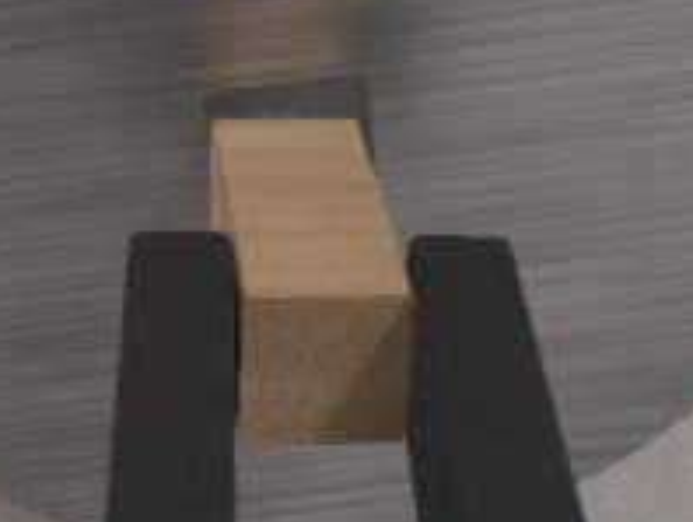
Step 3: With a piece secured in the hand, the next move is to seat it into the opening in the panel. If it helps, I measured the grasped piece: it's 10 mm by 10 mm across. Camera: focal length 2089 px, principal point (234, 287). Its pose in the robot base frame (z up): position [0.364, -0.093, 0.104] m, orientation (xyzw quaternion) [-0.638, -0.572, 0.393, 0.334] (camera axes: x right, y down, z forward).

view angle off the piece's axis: 26°
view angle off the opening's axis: 25°
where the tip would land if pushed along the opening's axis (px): (280, 173)
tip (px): (282, 185)
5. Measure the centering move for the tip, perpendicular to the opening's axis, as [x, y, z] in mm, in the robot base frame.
[0.0, 0.9, 1.1]
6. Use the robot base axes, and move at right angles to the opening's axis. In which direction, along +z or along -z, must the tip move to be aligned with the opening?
+z
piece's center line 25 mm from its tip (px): (325, 367)
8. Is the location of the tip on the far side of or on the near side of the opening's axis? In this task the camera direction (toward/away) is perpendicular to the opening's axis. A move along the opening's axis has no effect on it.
far side
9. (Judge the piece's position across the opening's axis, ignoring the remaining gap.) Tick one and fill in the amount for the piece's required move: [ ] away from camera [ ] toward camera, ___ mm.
Toward camera, 1.1 mm
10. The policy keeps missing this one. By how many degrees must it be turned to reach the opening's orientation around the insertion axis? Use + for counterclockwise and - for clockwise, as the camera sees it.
8°
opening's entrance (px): (292, 157)
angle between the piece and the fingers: 4°
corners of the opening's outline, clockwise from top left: (200, 92), (366, 71), (380, 220), (220, 240)
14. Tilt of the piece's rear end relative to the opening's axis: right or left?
right
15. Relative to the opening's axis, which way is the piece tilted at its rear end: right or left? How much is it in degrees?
right, 2°
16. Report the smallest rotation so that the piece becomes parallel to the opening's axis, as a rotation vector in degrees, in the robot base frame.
[0, 0, -2]
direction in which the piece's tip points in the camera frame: [-0.08, -0.47, 0.88]
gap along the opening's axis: 2.1 mm
